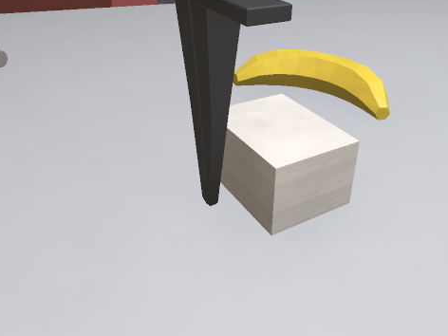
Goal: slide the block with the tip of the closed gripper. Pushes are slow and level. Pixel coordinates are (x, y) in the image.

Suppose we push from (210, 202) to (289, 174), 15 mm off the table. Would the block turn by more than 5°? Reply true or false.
true
